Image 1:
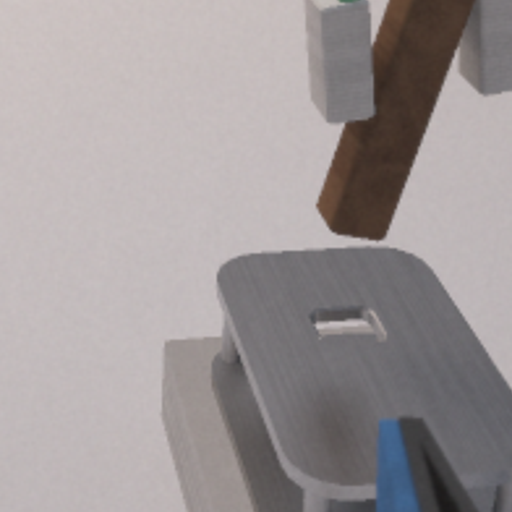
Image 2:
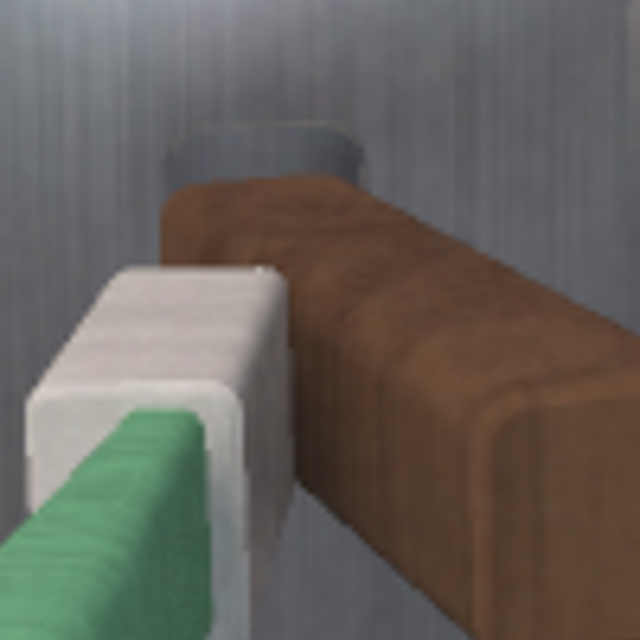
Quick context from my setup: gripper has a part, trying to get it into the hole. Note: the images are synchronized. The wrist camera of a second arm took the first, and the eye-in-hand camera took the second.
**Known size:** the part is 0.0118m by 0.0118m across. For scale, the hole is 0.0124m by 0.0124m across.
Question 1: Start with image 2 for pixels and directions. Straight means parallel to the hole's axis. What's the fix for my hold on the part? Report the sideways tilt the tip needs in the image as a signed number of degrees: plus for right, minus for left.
14°

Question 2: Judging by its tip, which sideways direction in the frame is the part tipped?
Left

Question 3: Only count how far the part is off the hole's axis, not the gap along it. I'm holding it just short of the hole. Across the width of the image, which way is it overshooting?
To the left.

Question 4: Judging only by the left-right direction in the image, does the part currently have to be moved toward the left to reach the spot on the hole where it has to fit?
No

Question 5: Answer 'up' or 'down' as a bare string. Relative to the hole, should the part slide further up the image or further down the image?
down

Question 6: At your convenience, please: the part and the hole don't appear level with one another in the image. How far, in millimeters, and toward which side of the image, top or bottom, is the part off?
Toward the top, 1.2 mm

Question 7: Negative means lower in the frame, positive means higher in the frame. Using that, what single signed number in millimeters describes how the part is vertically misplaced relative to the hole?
+1.2 mm
